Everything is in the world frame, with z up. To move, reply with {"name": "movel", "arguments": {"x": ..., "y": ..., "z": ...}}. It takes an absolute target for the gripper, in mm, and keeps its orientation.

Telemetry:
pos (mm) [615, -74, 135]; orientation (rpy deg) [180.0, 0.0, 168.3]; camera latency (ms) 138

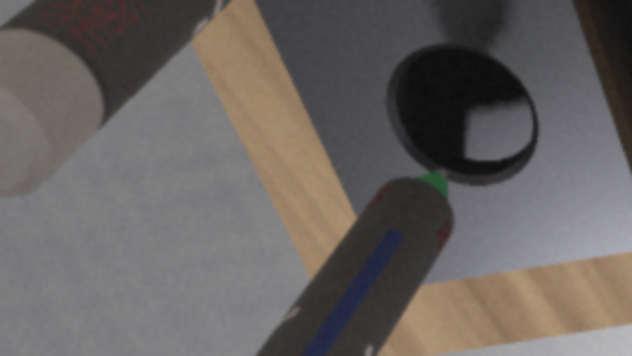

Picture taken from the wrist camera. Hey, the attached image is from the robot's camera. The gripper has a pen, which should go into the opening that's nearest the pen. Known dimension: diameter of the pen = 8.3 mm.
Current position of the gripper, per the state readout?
[615, -74, 135]
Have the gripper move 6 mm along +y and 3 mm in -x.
{"name": "movel", "arguments": {"x": 612, "y": -68, "z": 135}}
